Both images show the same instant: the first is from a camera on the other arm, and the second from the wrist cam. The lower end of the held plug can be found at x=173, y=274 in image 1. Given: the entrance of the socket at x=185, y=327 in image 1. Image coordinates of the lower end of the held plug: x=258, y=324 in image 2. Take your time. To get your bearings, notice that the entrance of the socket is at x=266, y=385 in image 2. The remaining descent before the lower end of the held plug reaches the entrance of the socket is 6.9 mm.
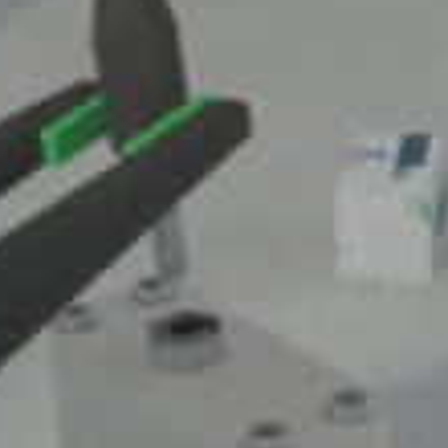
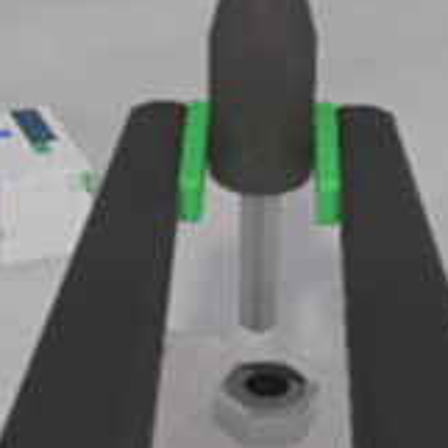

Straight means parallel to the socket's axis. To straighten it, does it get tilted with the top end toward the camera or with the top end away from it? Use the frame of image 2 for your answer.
Top away

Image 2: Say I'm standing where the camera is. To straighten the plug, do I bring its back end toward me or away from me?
Away

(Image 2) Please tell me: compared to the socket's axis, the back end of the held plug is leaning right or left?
left
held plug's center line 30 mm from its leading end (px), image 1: x=136, y=46
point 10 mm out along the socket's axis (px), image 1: x=179, y=254
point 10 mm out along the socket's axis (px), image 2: x=271, y=299
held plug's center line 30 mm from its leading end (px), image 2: x=262, y=56
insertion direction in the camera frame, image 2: [-0.05, 0.94, 0.33]
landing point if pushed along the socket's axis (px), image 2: x=254, y=383
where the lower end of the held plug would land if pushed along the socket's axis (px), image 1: x=177, y=325

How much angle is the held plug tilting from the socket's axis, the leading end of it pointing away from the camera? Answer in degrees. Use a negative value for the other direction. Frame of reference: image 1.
2

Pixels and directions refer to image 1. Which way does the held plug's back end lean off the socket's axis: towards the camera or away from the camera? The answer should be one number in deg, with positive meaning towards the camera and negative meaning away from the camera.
2
